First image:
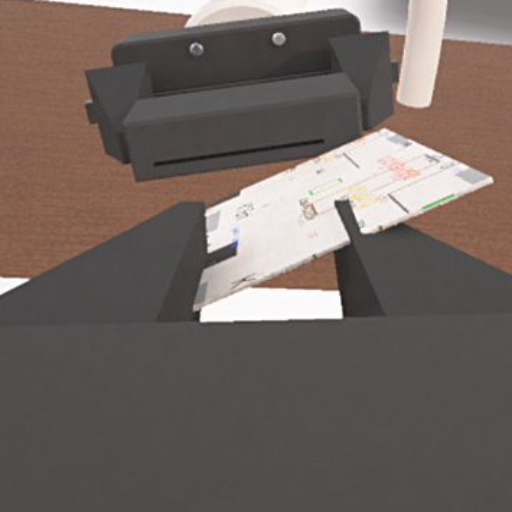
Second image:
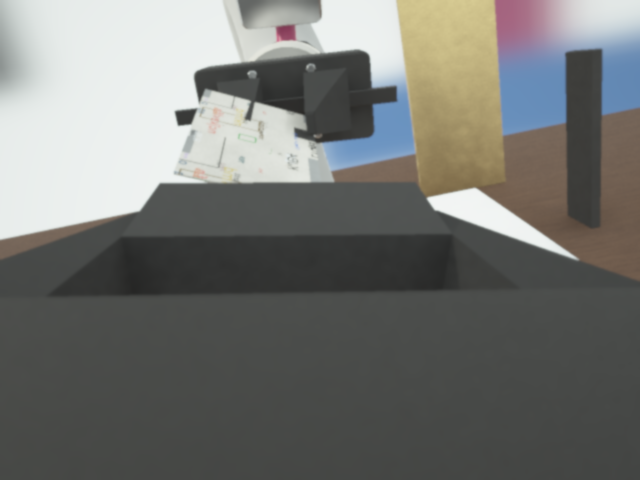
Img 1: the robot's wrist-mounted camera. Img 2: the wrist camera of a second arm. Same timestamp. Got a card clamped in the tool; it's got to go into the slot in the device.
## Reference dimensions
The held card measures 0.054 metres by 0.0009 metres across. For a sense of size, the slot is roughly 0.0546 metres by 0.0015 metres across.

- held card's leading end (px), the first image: (296, 167)
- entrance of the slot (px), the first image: (239, 152)
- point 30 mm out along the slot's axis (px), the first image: (239, 183)
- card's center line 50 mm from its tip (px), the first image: (313, 202)
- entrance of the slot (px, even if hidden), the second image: (299, 223)
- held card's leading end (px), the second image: (251, 191)
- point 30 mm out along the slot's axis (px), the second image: (298, 188)
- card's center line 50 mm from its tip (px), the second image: (257, 133)
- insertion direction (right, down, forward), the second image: [0.06, 0.46, -0.89]
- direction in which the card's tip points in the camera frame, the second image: [0.07, 0.59, -0.80]
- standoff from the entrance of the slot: 26 mm
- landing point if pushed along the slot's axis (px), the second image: (245, 221)
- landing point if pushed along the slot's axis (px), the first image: (290, 143)
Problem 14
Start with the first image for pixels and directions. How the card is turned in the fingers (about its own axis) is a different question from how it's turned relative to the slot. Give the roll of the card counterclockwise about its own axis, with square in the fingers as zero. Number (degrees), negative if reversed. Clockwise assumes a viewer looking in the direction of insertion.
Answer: 23
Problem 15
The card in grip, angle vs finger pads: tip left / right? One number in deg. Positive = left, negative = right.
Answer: 2
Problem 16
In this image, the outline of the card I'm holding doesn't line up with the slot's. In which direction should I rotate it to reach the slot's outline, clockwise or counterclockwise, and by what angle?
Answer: Clockwise, 15°.
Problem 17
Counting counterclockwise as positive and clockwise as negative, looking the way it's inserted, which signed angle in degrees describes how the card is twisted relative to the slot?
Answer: 15°
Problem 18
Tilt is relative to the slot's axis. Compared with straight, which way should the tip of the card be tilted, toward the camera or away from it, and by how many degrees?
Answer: Toward the camera, 9°
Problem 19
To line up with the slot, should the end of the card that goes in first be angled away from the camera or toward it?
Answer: toward
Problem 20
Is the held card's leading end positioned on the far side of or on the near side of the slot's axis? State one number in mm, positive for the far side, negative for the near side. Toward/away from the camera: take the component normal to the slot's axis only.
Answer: -1
